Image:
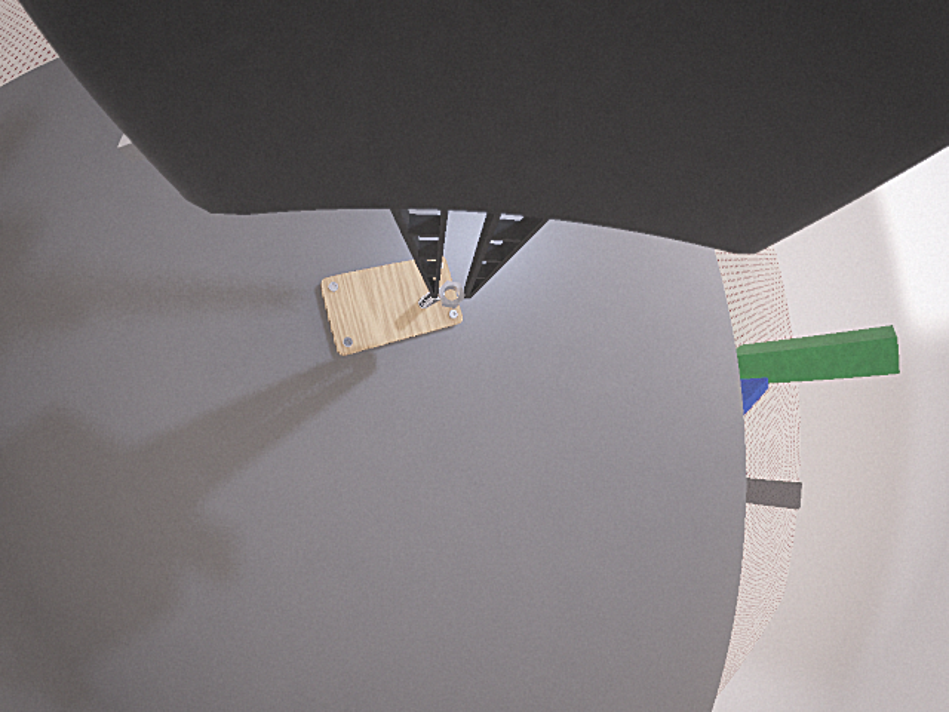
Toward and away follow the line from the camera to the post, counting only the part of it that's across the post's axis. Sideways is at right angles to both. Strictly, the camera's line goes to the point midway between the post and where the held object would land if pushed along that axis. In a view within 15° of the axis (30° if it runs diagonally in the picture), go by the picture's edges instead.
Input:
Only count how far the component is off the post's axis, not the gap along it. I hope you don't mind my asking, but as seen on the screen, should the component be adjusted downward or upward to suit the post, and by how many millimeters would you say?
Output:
Upward, 4 mm

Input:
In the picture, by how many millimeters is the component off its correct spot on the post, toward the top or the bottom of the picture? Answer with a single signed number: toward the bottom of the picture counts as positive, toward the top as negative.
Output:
+4 mm

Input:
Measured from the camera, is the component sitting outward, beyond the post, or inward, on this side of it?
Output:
Inward

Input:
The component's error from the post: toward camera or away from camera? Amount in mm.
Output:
Toward camera, 4 mm.
